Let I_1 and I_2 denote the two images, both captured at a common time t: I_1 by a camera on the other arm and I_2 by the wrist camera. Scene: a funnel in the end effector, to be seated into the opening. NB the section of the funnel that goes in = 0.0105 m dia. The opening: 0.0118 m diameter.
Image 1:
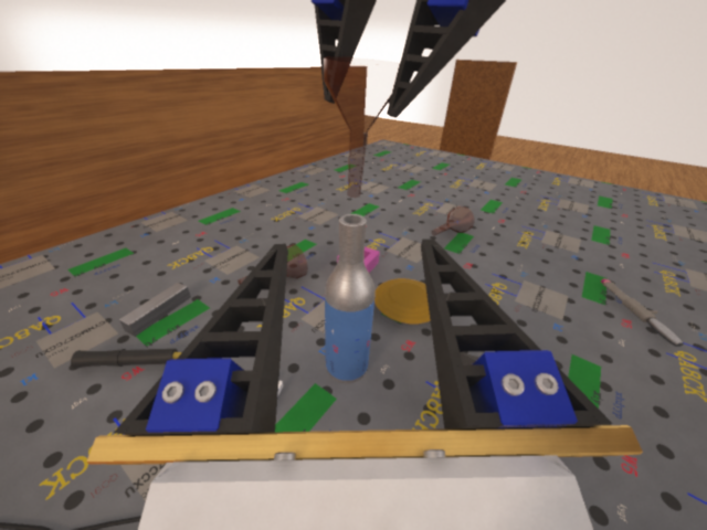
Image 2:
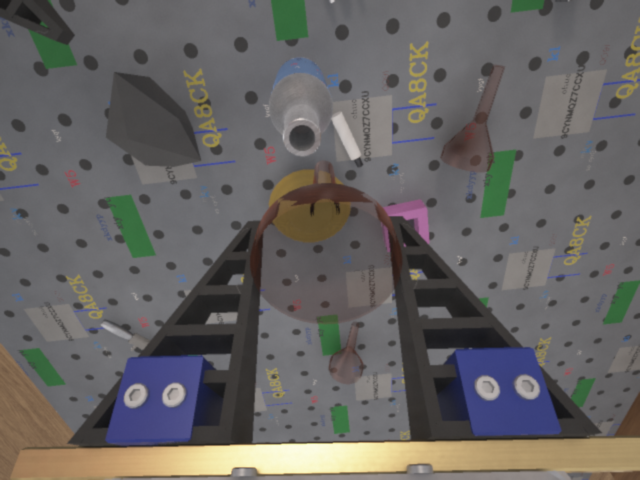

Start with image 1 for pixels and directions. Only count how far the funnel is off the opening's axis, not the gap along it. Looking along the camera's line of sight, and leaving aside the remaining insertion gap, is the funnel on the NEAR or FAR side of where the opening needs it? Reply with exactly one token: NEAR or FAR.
FAR
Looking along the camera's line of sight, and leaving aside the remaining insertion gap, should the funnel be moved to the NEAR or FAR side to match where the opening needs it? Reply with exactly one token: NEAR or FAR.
NEAR
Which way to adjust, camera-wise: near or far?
Near.
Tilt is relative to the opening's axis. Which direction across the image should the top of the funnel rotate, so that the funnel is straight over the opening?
Left
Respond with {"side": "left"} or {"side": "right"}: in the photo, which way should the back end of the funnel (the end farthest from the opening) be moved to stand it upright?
{"side": "left"}
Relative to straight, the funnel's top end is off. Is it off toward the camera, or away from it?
toward
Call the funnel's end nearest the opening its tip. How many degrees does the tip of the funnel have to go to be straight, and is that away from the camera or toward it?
3°, toward the camera
